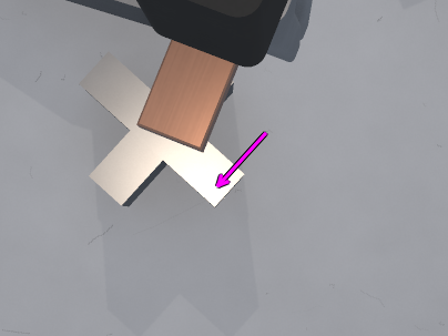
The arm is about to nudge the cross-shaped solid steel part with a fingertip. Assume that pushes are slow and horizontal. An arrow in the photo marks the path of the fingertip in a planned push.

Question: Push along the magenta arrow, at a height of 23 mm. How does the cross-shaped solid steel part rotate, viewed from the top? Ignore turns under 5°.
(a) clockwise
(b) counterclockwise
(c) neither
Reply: a
